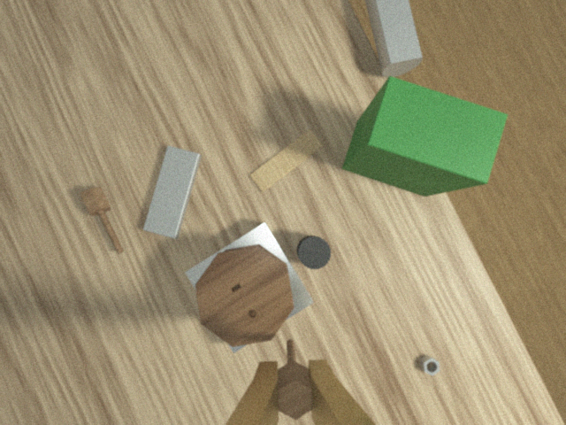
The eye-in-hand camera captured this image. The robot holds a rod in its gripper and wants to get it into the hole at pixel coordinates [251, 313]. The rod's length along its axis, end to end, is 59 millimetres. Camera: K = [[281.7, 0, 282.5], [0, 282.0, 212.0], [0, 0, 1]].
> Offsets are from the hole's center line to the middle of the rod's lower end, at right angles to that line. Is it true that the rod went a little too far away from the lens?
Yes
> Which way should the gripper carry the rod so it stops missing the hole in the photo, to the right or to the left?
It should carry it to the left.
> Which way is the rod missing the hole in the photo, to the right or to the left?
It's missing it to the right.
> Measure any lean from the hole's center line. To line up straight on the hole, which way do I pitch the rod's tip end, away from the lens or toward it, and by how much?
Away from the lens, 2°
